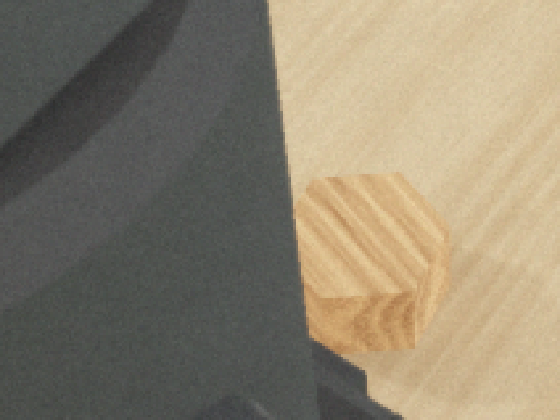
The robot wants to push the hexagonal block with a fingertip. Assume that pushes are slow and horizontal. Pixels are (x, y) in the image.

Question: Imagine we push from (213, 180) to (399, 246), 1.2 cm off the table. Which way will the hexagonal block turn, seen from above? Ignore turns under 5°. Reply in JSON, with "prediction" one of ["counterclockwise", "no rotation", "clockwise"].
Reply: {"prediction": "clockwise"}
